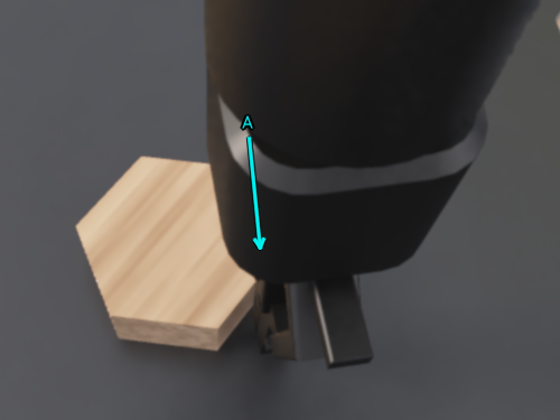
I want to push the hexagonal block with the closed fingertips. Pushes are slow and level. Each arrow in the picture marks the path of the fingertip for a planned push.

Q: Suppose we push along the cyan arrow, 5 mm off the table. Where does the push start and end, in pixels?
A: From [249, 137] to [260, 248]

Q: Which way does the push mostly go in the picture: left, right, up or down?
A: down

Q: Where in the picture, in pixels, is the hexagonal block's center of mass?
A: [178, 252]

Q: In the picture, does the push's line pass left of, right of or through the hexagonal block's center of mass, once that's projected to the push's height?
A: Right of it

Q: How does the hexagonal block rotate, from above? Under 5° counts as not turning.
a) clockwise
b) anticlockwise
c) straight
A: a
